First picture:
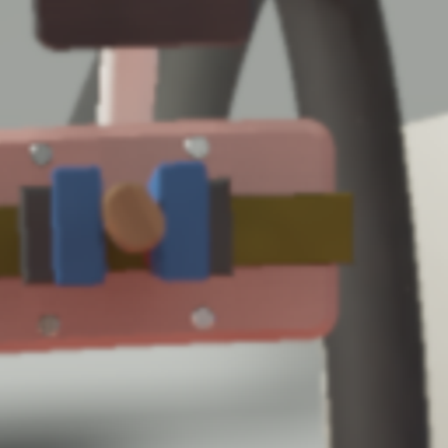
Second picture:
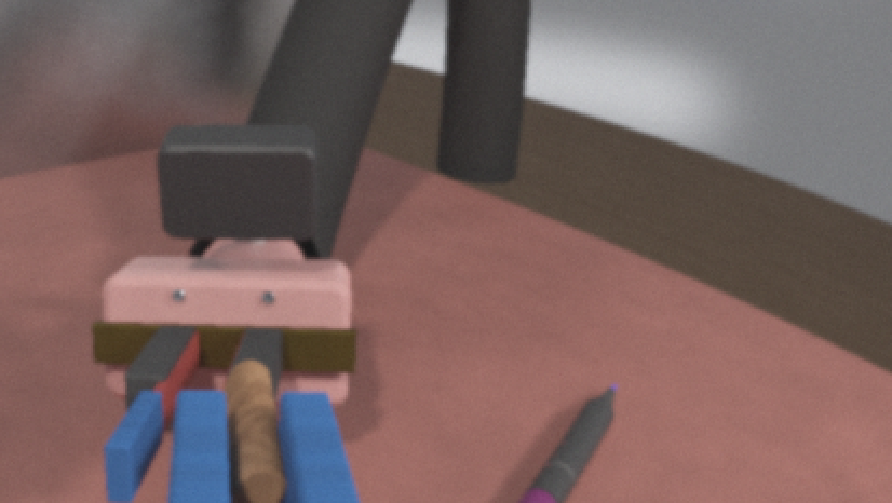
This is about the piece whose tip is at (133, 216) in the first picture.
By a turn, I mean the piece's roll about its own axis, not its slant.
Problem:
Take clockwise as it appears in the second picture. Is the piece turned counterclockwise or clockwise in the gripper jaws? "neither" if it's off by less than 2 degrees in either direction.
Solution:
Clockwise

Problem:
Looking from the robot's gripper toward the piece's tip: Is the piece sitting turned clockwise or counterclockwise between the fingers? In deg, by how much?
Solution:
Clockwise, 25 degrees

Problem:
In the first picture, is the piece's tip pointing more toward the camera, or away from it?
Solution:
Toward
